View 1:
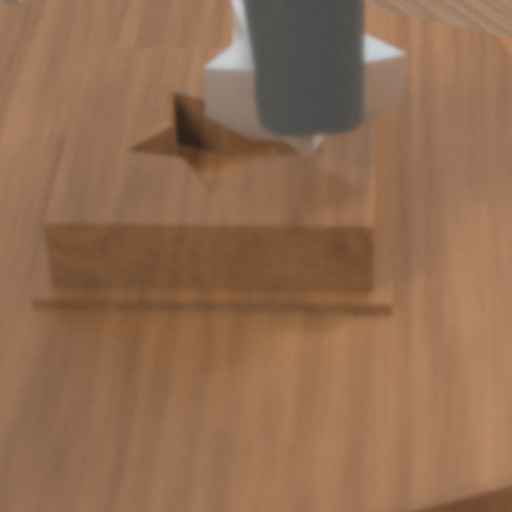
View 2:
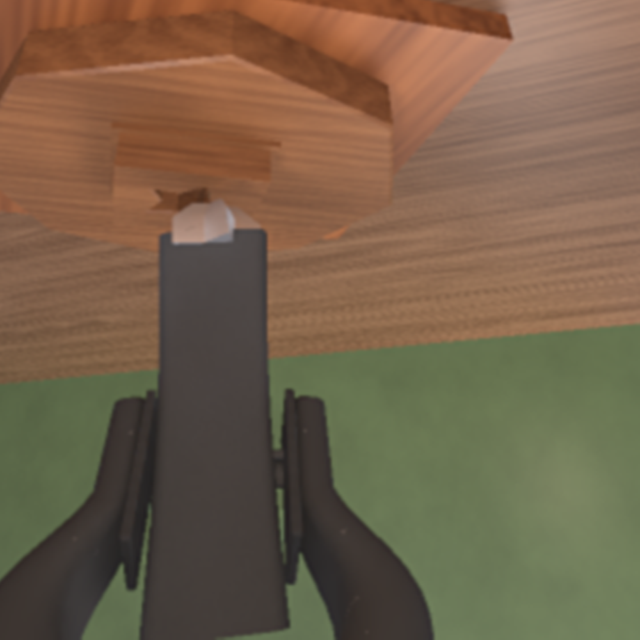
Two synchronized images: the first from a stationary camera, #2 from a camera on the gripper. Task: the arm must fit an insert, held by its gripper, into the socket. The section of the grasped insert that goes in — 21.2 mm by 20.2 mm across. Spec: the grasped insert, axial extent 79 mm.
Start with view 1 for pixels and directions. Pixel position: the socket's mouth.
x=222, y=130

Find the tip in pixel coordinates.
x=300, y=125

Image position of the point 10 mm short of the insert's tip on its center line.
x=301, y=48

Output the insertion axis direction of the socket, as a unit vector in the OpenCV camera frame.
[0.06, 0.78, 0.62]

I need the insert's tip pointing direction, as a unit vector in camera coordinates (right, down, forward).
[0.03, 0.74, 0.67]

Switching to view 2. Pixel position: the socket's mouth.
x=186, y=204

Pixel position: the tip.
x=213, y=208

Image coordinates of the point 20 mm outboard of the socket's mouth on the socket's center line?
x=179, y=281

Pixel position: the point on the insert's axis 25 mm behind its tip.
x=214, y=312

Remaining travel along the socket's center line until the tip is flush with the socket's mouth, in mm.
4.7 mm

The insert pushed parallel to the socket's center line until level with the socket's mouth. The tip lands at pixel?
x=214, y=191

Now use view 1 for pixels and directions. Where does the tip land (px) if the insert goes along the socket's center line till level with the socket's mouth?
x=301, y=160

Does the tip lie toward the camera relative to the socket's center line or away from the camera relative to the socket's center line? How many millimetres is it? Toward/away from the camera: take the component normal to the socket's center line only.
Toward, 6.8 mm

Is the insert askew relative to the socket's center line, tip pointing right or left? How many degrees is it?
Left, 1.8°

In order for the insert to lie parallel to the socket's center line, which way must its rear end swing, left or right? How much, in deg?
Left, 1.8°

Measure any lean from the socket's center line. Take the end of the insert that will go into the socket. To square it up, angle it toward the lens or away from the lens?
Toward the lens

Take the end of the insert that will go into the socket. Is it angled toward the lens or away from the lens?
Away from the lens

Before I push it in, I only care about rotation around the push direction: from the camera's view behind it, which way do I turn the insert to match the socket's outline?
Clockwise

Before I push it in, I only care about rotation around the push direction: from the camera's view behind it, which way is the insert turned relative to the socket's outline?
Counterclockwise

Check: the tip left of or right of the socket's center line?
Right

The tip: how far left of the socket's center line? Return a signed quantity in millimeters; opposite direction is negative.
-8.8
